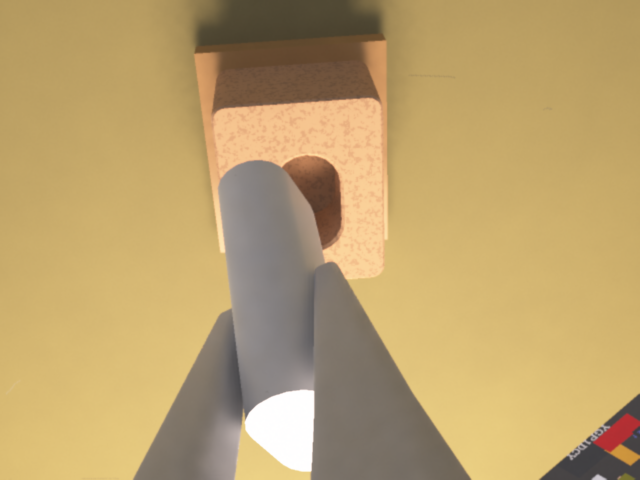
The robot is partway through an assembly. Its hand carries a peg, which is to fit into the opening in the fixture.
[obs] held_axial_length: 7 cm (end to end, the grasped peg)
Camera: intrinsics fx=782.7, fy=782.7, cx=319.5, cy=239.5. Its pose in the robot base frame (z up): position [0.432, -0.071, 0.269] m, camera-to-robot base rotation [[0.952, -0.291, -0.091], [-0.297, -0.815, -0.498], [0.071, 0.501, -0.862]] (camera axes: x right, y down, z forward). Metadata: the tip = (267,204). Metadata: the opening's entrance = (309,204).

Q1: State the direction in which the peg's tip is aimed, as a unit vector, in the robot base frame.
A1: [-0.02, 0.27, -0.96]
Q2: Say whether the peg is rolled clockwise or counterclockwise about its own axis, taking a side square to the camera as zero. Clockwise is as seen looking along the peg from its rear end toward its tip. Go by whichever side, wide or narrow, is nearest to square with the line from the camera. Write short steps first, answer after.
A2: Across its tip, its midline runs from (235,220) to (299,189)
Square to the camera, that would run from (231,211) to (302,198)
So it's rolled about 21° counterclockwise
So: Counterclockwise
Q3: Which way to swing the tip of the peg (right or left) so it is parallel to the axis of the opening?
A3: Right
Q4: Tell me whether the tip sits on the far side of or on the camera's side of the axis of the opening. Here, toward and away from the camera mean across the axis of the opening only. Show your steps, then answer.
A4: Tip at (267,204), opening at (309,204)
Gap along the axis ≈ 39.2 mm
Pushed straight in, it lands at (265,146)
Its miss has a component of 61.8 px towards the camera
Scale that way ≈ 2.86 px/mm
Offset = 61.8 / 2.86 = 21.6 mm
So: Camera's side
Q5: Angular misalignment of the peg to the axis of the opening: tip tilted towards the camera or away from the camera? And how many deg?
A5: Towards, 15°
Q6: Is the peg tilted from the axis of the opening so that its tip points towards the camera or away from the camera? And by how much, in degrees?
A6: Towards, 15°
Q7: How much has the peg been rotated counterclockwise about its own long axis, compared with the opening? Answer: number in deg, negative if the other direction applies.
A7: 25
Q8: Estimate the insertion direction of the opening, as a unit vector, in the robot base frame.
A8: [0.00, 0.00, -1.00]
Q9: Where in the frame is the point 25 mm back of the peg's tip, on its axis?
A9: (279,272)
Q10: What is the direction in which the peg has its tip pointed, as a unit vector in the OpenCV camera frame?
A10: [-0.17, -0.69, 0.70]
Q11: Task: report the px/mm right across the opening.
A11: 3.1
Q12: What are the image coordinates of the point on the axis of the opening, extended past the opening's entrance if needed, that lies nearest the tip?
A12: (317,269)
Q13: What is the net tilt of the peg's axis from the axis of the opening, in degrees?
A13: 16°
